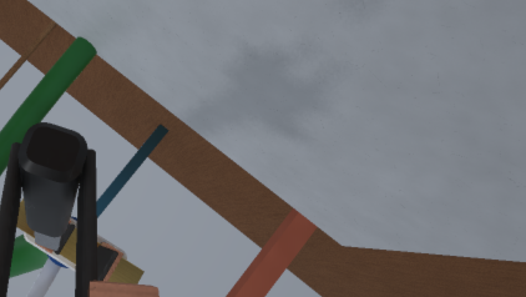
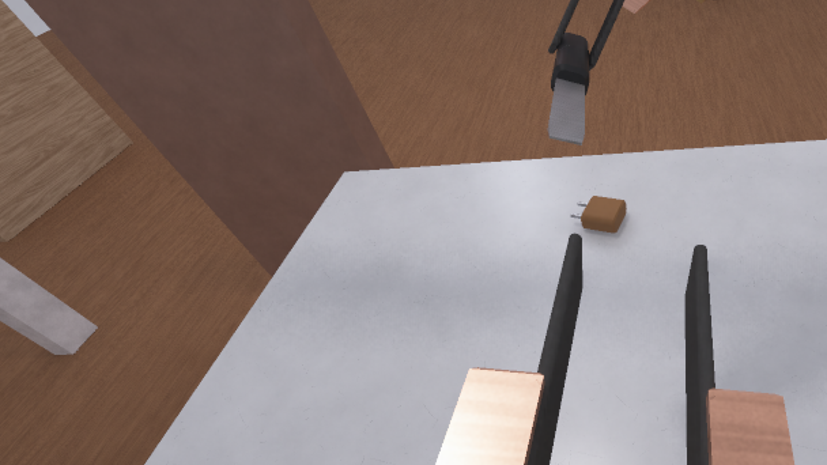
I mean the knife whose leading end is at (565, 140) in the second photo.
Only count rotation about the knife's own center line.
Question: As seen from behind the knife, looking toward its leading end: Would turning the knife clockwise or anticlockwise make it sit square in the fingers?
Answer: Anticlockwise
